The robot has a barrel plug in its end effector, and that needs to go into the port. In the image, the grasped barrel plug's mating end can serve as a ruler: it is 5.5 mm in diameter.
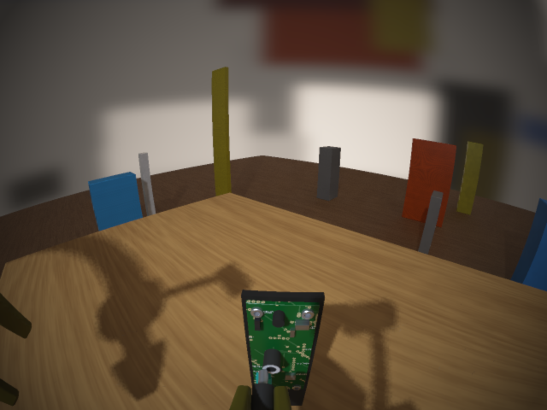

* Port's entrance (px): (271, 369)
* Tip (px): (263, 370)
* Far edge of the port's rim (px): (270, 371)
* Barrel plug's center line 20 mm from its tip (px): (262, 401)
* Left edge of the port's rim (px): (266, 369)
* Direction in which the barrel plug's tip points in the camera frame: [0.00, -0.43, 0.90]
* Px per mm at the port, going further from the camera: 0.8
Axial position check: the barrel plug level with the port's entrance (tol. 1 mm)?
Yes
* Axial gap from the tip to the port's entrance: 0.4 mm
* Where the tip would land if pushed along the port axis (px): (263, 369)
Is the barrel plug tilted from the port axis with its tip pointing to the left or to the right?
Left
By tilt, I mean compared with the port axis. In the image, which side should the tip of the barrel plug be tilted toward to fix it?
Right
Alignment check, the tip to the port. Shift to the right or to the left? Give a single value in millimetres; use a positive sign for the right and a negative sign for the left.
4.4
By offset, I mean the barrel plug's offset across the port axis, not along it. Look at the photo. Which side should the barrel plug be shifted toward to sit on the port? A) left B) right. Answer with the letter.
B
